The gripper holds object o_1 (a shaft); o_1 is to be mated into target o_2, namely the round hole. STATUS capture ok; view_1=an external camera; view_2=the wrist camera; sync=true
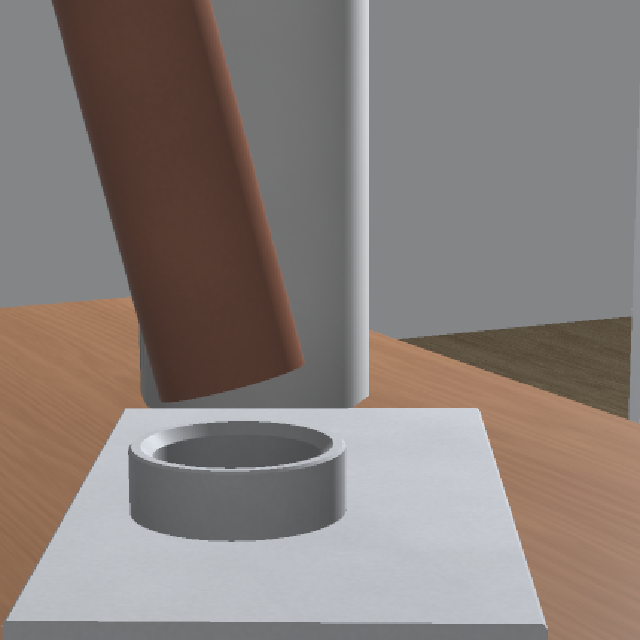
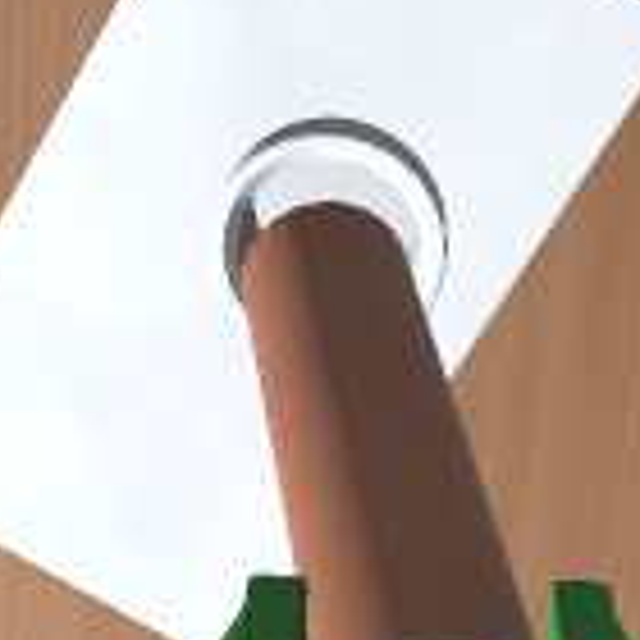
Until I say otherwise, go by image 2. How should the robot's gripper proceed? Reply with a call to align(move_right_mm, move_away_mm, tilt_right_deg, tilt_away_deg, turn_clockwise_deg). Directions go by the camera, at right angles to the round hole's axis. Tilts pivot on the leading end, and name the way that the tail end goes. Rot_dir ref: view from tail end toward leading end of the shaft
align(-0.2, -0.9, -12, -9, 0)
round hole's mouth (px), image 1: [236, 443]
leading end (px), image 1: [232, 381]
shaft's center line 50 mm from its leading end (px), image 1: [141, 38]
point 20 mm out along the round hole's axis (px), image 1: [234, 306]
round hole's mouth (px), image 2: [328, 252]
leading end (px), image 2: [325, 278]
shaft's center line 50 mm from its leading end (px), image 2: [380, 490]
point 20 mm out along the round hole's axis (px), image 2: [320, 295]
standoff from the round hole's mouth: 0.0090 m
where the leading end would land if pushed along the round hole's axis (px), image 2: [328, 259]
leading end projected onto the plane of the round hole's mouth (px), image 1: [233, 442]

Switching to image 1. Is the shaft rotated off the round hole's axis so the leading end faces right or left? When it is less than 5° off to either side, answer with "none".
right

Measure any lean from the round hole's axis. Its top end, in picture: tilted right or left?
left
